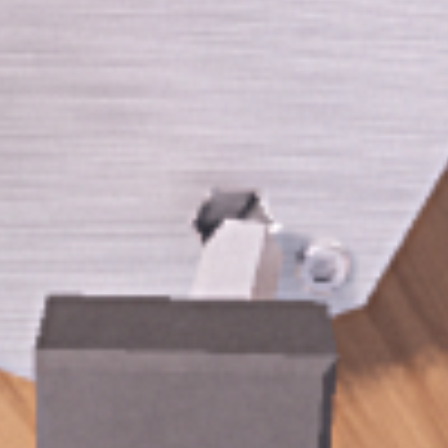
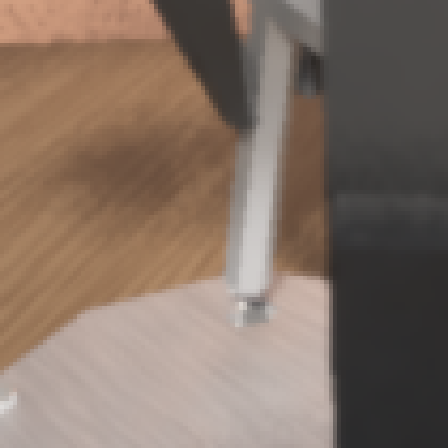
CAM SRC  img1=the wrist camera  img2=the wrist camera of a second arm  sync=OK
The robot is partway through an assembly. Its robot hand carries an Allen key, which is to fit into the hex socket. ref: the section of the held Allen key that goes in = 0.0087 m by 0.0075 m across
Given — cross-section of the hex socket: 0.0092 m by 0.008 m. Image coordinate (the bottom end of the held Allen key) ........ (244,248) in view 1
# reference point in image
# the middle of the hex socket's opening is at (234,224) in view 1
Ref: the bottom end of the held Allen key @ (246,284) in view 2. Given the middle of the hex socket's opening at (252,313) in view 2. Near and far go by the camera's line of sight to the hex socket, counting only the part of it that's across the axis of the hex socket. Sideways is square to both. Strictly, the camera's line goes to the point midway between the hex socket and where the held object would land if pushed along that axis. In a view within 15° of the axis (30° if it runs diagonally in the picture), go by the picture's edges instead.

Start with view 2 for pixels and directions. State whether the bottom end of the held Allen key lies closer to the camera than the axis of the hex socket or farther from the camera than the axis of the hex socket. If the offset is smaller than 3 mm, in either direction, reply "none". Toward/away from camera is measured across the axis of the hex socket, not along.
none
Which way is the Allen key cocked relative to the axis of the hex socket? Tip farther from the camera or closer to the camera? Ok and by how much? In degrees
farther, 12 deg
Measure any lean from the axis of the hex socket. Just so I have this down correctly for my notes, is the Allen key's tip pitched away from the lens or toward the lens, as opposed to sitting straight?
Away
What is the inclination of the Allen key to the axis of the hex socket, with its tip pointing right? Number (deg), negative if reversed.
-16
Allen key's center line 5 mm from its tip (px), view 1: (238,273)
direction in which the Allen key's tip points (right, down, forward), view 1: [0.13, -0.64, 0.76]
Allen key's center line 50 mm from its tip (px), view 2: (275,41)
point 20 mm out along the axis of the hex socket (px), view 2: (230,219)
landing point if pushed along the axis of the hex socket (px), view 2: (253,313)
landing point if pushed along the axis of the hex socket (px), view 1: (233,225)
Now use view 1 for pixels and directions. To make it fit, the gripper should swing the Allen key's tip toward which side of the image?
Left
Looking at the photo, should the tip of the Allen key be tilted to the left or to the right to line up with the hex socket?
To the left.
